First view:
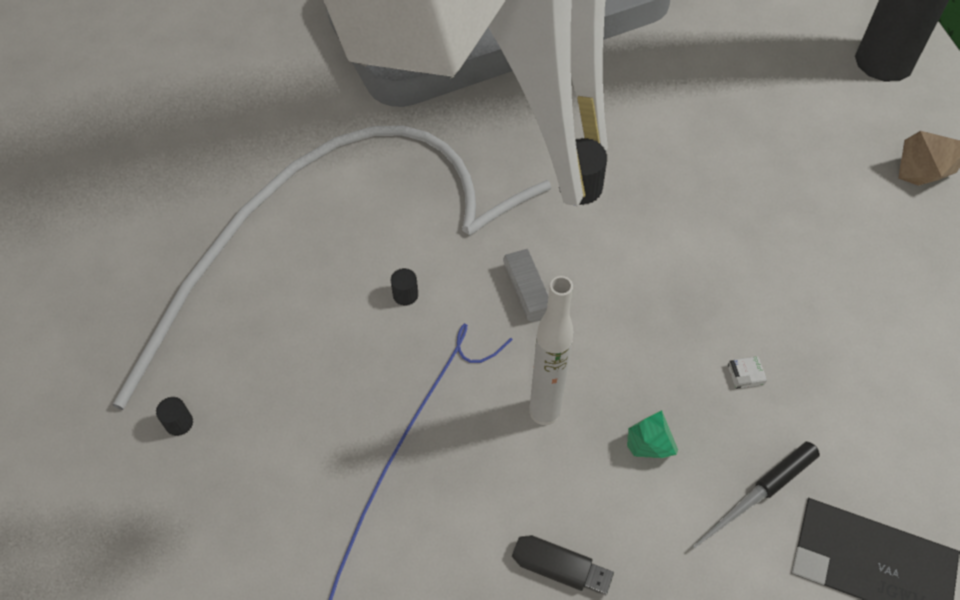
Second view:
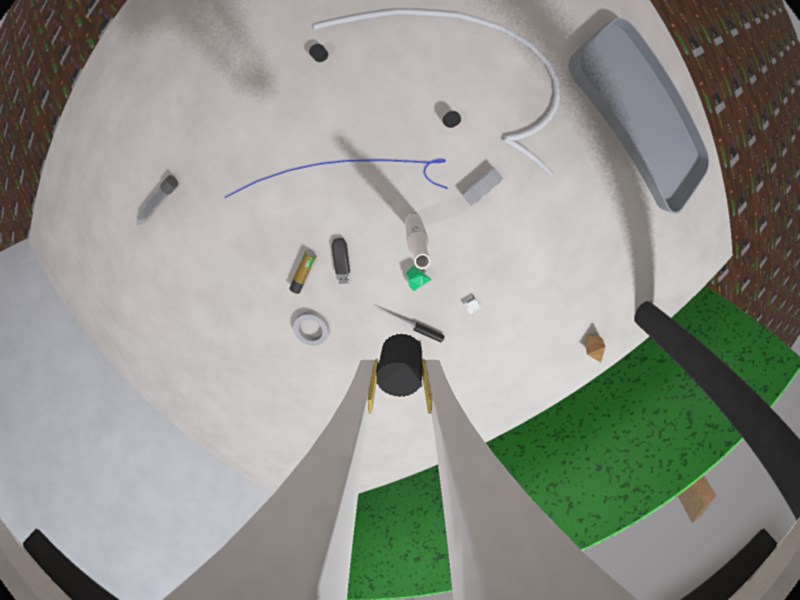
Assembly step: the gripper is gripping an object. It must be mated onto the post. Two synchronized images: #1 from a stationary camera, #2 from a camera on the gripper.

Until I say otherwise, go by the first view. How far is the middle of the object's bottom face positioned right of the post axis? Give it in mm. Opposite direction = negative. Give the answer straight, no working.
2
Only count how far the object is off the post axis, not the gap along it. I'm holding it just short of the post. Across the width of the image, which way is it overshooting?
To the right.
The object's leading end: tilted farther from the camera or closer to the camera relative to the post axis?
Farther
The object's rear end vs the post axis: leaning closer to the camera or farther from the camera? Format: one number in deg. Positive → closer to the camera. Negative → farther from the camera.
4
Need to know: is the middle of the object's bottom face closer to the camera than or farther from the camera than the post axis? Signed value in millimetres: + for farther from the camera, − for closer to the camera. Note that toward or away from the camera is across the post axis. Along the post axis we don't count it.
-15
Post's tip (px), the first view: (561, 285)
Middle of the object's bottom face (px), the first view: (580, 186)
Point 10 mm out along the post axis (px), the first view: (563, 272)
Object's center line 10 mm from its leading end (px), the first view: (582, 170)
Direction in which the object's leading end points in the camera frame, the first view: [0.03, 0.48, 0.88]
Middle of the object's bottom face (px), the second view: (402, 350)
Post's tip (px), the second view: (422, 261)
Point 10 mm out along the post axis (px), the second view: (423, 266)
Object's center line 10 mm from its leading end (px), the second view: (400, 366)
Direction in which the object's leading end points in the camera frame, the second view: [0.07, -0.44, 0.90]
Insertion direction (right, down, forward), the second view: [0.00, -0.44, 0.90]
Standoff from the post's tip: 87 mm
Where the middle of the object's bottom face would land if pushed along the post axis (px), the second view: (400, 270)
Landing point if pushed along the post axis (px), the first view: (562, 314)
